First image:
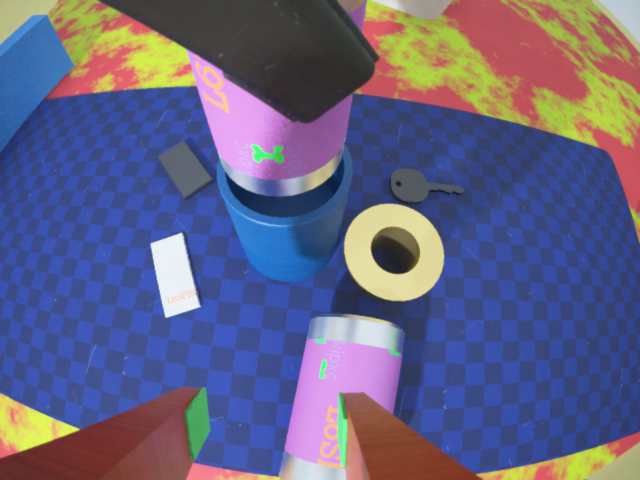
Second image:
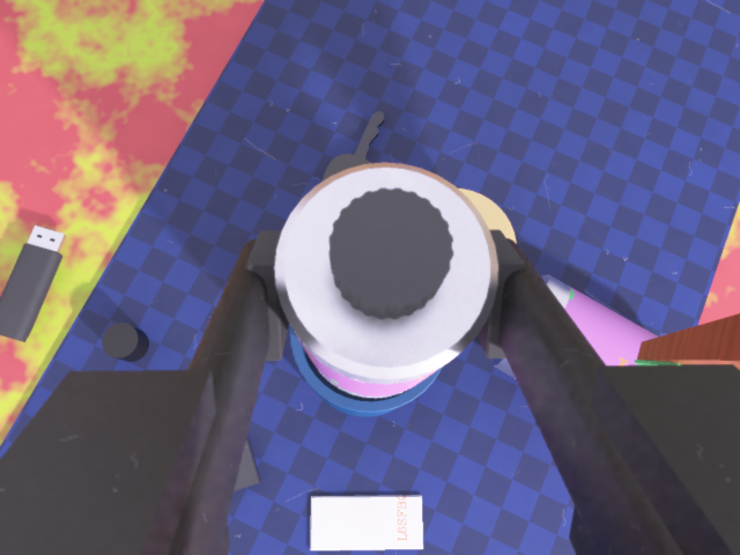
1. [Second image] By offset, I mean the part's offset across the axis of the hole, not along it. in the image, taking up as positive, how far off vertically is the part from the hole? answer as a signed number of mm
-1.0 mm

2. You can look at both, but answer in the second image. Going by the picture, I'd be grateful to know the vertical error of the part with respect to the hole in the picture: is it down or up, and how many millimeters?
Down, 1.0 mm

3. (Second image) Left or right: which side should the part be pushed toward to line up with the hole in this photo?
left
